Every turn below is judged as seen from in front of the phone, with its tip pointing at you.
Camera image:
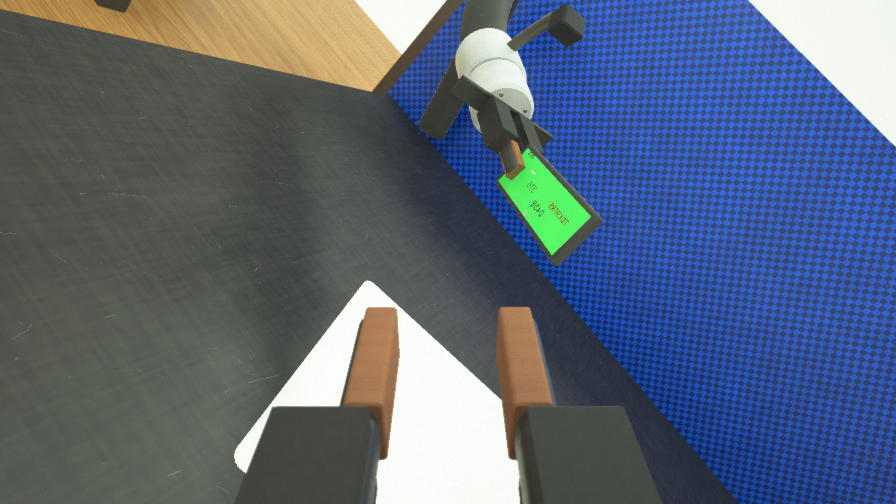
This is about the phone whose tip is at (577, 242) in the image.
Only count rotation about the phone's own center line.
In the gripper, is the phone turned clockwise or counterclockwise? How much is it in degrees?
Clockwise, 7°

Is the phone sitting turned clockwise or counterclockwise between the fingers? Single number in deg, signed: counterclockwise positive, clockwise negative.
-7
